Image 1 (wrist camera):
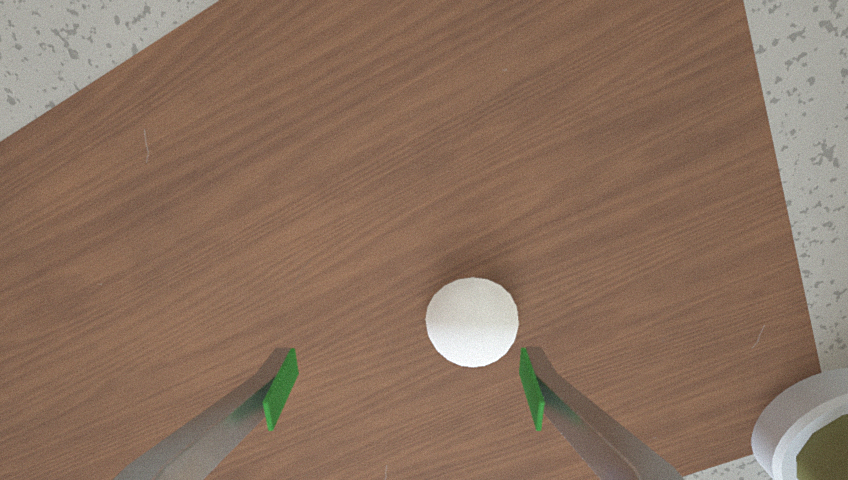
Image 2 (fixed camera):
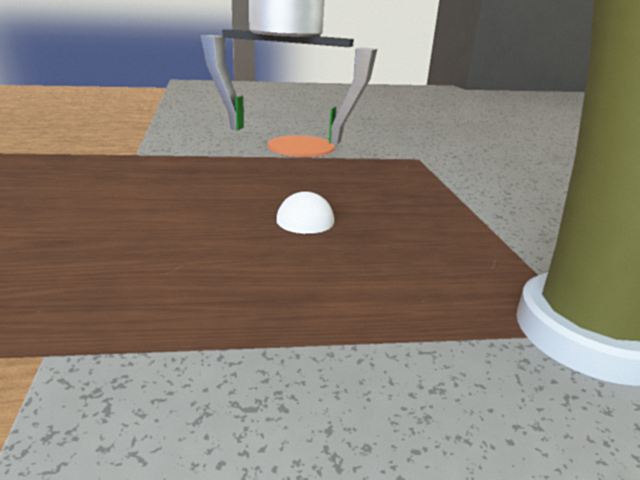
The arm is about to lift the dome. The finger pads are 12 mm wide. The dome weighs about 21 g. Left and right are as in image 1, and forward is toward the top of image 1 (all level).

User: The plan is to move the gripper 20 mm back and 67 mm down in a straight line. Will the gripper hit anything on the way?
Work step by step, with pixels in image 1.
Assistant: Path of the gripper's tip: (407, 360) to (414, 315)
Height above the table: 68 mm to 2 mm
After 49 mm, a finger hits the dome at (499, 335).
Answer: Yes.
